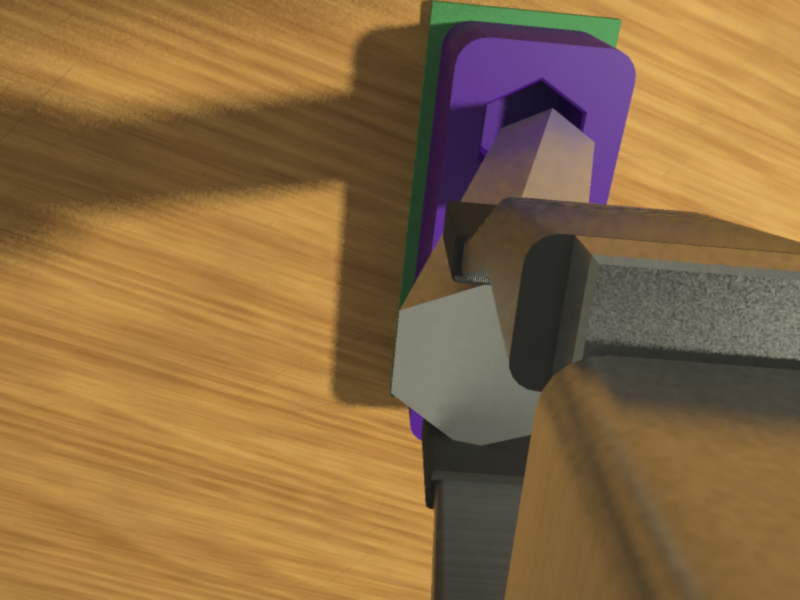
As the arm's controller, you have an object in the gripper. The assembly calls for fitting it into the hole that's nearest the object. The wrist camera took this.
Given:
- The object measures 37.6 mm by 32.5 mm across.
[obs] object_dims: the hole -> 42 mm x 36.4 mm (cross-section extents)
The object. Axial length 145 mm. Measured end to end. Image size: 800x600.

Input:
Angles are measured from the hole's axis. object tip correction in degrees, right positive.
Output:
-18
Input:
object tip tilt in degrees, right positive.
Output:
18
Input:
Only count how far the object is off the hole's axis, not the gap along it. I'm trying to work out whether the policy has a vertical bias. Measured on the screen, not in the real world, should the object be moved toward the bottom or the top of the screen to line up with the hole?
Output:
Top
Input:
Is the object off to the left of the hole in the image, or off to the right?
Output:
It's off to the right.
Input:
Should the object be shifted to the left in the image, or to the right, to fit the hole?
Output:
It should be shifted to the left.
